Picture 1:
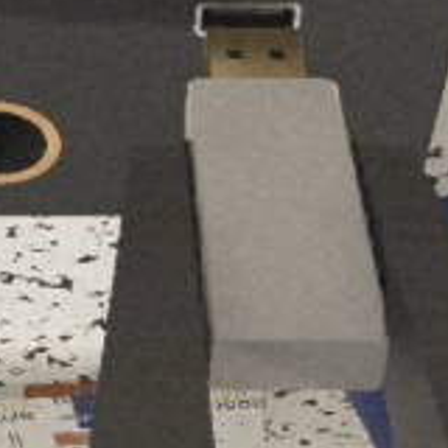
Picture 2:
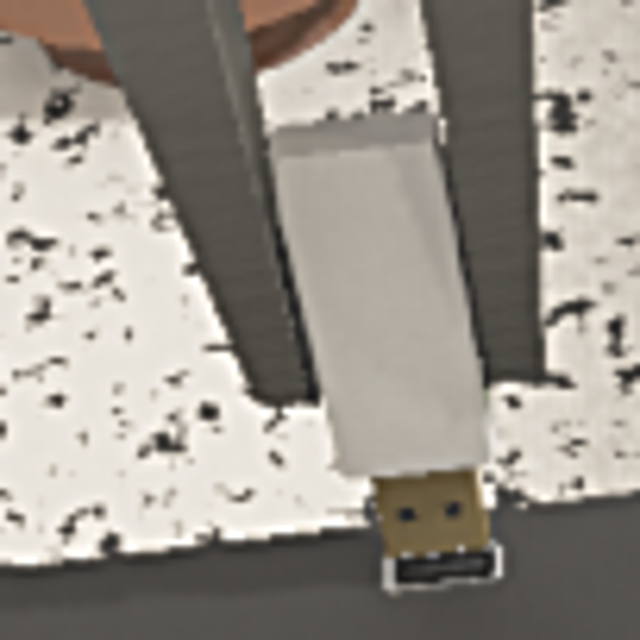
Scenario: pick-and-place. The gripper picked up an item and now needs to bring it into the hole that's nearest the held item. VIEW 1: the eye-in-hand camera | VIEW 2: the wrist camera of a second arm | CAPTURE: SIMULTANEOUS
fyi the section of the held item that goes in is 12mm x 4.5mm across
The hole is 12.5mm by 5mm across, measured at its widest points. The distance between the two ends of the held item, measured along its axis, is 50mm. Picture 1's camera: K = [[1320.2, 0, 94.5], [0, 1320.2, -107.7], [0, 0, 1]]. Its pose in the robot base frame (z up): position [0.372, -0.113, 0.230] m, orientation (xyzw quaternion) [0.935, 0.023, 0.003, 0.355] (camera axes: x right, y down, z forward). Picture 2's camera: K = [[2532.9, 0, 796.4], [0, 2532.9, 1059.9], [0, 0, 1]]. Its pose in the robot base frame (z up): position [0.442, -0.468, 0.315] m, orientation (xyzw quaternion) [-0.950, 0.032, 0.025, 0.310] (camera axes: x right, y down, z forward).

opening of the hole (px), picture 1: x=247, y=19
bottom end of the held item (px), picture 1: x=250, y=39
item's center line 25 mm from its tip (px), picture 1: x=270, y=179
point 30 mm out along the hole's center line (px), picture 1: x=267, y=209
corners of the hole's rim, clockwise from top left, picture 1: x=201, y=6, x=296, y=6, x=292, y=32, x=199, y=32
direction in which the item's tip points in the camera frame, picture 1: [0.01, -0.55, 0.84]
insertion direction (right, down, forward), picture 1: [0.01, -0.66, 0.75]
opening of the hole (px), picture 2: x=443, y=567
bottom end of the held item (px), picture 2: x=439, y=543
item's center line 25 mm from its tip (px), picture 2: x=399, y=352
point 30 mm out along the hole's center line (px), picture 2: x=394, y=363
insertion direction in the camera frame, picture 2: [0.07, 0.59, 0.81]
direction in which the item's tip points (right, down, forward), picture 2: [0.08, 0.70, 0.71]
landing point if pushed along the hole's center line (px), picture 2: x=444, y=566
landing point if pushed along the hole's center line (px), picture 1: x=248, y=18
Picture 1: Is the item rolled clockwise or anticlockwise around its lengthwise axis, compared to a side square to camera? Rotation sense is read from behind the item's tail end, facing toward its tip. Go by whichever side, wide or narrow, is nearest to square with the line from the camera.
clockwise
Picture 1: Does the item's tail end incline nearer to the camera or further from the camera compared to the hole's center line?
nearer
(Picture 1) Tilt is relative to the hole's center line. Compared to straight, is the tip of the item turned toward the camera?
No
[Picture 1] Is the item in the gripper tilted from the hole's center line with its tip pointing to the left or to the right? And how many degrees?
1° left
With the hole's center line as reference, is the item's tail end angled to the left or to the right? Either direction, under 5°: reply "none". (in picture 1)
none
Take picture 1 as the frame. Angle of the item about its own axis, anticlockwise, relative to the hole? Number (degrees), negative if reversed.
-1
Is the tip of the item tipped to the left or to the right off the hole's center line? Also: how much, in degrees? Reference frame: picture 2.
1° left
